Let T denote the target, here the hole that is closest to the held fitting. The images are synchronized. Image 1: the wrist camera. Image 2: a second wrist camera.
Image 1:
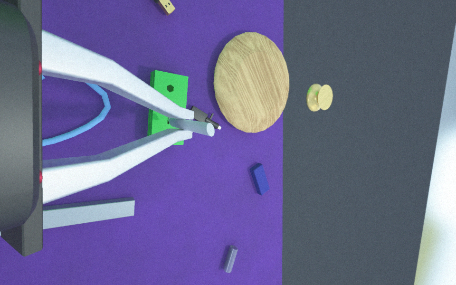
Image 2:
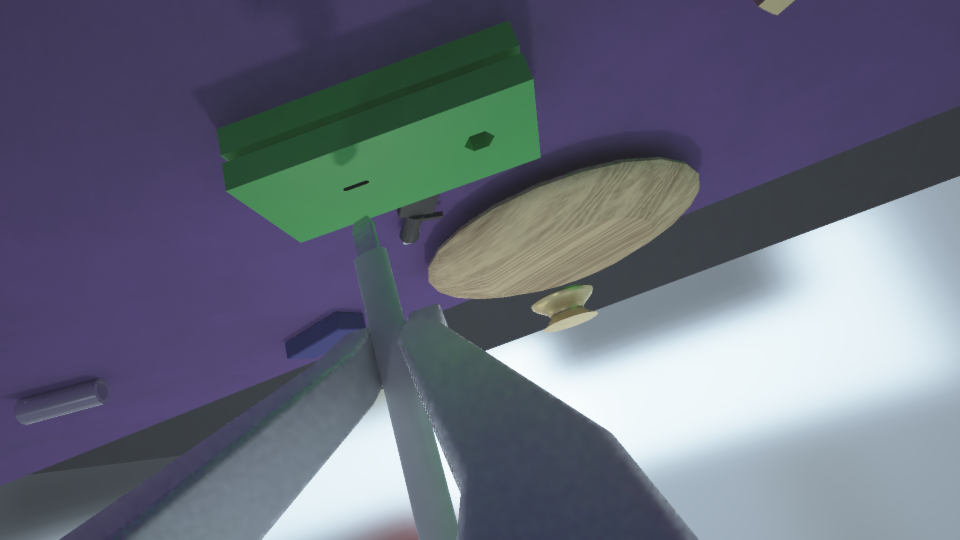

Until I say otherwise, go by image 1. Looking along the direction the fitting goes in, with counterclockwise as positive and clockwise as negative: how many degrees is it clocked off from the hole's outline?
23°
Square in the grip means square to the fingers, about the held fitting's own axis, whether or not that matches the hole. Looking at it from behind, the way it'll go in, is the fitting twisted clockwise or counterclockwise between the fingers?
counterclockwise
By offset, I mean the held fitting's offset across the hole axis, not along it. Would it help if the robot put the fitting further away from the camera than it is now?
Yes
